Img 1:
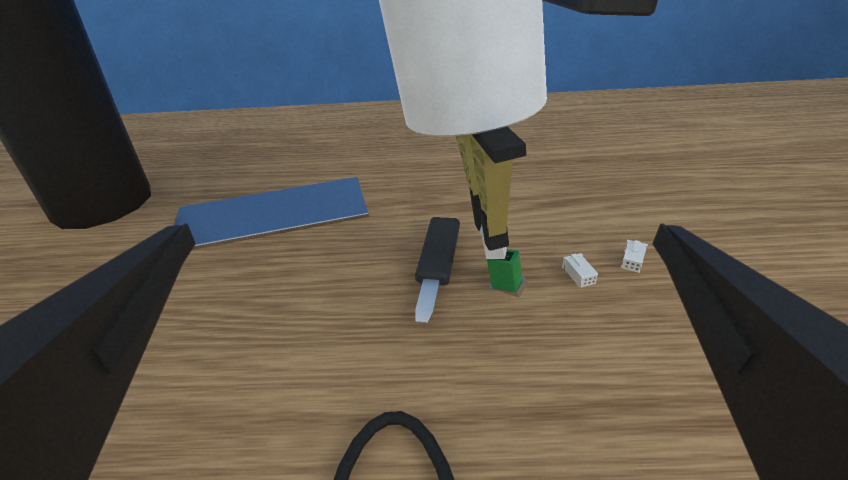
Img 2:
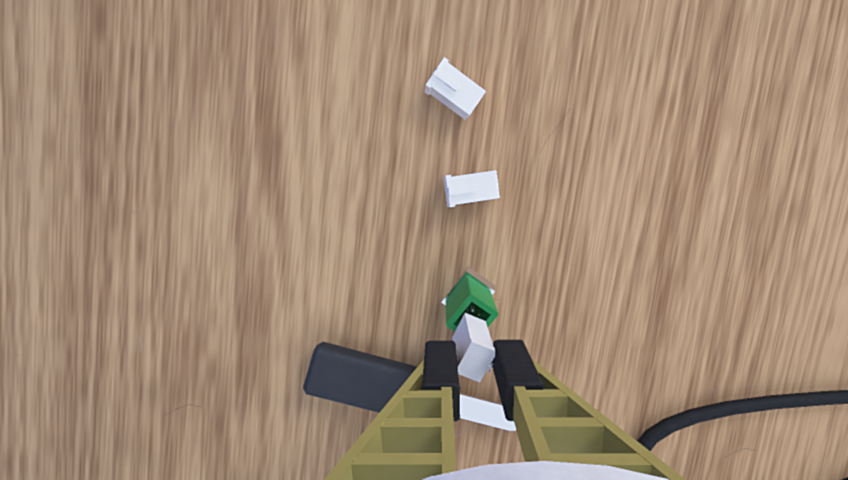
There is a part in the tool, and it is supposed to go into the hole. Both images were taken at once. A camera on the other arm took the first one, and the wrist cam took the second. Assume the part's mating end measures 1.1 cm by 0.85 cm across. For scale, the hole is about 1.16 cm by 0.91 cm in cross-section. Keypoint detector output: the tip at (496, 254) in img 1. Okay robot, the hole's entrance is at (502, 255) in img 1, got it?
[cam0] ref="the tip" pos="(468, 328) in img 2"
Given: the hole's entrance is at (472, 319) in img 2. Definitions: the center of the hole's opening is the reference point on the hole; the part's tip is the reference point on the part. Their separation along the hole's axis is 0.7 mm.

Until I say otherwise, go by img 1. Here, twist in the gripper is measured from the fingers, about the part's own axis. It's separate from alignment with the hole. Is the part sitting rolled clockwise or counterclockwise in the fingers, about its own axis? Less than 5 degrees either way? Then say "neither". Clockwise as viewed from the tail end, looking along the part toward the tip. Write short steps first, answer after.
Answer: Across its tip, its midline runs from (487, 255) to (505, 254)
Square in the fingers, that would run from (487, 257) to (505, 252)
So it's rolled about 26° clockwise
=> clockwise
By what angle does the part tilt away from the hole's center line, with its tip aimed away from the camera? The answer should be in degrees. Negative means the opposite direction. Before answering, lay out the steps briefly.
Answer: If it were straight, the part would be seen about 55° from end-on
It's seen about 53° from end-on
Its tail end leans 55 - 53 = 2° towards the camera, so its tip points away from the camera
=> 2
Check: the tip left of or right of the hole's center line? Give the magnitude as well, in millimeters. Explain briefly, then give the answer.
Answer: Tip at (496, 254), hole at (502, 255)
Gap along the axis ≈ 0.7 mm
Pushed straight in, it lands at (496, 255)
Its miss has a component of 6.1 px left
Scale that way ≈ 1.68 px/mm
Offset = 6.1 / 1.68 = 3.6 mm
=> left, 3.6 mm
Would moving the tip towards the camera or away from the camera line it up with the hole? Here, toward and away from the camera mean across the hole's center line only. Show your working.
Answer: Img 1: tip at (496, 254), hole at (502, 255)
Img 2: tip at (468, 328), hole at (472, 319)
Let g be the gap along the axis, d the offset away from img 1's camera, and s the offset to the right in img 1
s ≈ -3.6 mm
In img 1 it looks 0.9 mm out along the axis: 0.82 g + 0.58 d = 0.9
In img 2 it looks -1.9 mm across the axis (right is positive): -0.94 d + 0.35 s = -1.9
Solving: g = 0.6 mm, d = 0.7 mm
=> towards
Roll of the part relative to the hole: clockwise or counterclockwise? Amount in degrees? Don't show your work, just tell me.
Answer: counterclockwise, 12 degrees
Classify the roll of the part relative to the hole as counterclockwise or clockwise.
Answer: counterclockwise
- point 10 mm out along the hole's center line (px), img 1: (500, 241)
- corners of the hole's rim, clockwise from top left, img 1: (496, 250), (514, 252), (509, 261), (491, 258)
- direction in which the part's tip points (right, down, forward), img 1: [0.24, 0.80, 0.55]
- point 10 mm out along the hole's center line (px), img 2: (474, 333)
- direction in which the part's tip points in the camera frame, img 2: [0.01, -0.28, 0.96]
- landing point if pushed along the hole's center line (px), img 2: (468, 327)
